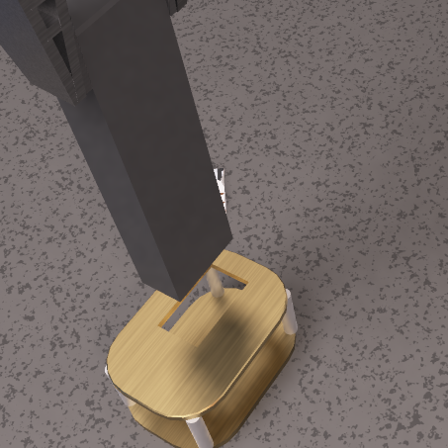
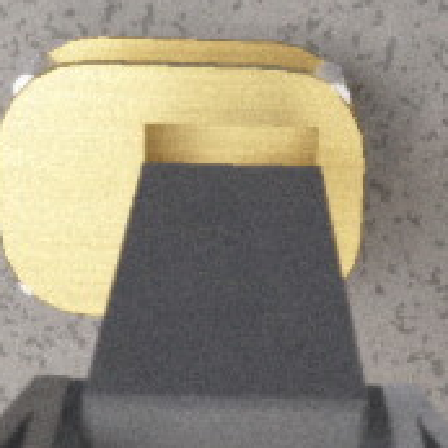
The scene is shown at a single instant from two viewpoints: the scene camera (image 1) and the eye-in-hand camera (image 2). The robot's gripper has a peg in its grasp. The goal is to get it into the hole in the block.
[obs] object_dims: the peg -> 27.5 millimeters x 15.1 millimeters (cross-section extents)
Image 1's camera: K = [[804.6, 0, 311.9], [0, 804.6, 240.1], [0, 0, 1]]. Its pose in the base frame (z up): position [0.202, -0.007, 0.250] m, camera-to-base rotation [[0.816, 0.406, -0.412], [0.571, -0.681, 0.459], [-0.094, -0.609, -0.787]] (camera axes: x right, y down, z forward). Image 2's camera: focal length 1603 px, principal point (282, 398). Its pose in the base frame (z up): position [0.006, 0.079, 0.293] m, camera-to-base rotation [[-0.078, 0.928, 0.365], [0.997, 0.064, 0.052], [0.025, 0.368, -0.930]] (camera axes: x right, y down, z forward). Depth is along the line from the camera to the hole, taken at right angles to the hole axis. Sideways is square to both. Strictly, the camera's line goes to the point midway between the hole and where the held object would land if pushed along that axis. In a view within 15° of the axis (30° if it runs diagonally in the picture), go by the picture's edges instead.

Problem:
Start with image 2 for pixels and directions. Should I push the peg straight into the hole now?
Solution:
Yes. It's lined up and straight, so slide it straight in.
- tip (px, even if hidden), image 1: (188, 261)
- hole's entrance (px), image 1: (203, 303)
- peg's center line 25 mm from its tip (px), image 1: (170, 210)
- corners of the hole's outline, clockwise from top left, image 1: (209, 262), (248, 281), (197, 347), (157, 325)
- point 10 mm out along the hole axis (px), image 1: (197, 286)
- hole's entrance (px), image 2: (230, 174)
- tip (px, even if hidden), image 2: (230, 210)
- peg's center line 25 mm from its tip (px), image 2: (229, 255)
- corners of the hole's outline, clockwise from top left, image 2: (143, 122), (318, 127), (314, 225), (143, 221)
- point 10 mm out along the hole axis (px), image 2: (229, 189)
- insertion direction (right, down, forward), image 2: [-0.02, -0.37, 0.93]
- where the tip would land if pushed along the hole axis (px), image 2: (231, 174)
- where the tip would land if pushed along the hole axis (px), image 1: (203, 302)
